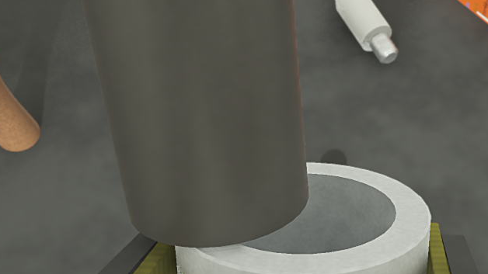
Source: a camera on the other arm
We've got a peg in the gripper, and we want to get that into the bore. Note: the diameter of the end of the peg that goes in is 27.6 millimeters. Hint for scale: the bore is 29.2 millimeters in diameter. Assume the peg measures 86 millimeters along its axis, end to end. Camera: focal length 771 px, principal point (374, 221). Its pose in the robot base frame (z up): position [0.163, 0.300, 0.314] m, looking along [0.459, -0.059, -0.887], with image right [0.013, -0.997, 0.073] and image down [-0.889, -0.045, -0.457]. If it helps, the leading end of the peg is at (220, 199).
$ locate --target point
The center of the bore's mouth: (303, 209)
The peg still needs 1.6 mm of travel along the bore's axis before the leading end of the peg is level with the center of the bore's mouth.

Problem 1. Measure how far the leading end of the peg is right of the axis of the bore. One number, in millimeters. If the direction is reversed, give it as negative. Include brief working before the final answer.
Leading end at (220, 199), bore at (303, 209)
Gap along the axis ≈ 1.6 mm
Pushed straight in, it lands at (220, 208)
Its miss has a component of 82.7 px left
Scale that way ≈ 6.43 px/mm
Offset = 82.7 / 6.43 = 12.9 mm
Final answer: -12.9

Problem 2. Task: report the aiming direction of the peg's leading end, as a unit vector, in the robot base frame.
[-0.52, -0.09, -0.85]

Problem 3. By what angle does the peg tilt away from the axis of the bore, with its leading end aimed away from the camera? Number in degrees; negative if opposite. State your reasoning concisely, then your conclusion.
If it were straight, the peg would be seen about 65° from end-on
It's seen about 61° from end-on
Its back end leans 65 - 61 = 4° toward the camera, so its leading end points away from the camera
Final answer: 4

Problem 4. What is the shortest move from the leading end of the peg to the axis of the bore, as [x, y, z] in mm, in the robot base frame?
[0.3, -12.9, 0.3]

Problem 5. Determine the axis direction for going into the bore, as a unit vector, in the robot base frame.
[-0.59, -0.03, -0.81]

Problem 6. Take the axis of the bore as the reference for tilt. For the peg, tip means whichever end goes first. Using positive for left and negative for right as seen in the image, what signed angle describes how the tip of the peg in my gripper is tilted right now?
-4°

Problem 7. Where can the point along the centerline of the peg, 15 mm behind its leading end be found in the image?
(207, 109)

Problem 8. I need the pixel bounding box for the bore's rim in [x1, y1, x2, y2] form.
[209, 173, 395, 254]

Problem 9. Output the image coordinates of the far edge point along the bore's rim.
(298, 173)

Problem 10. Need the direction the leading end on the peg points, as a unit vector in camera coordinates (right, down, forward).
[0.03, 0.85, 0.52]

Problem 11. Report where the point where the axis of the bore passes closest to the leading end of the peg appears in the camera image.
(303, 200)

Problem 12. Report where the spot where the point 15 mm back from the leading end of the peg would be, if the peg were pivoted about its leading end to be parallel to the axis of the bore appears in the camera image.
(214, 106)

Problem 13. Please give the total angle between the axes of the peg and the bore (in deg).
6
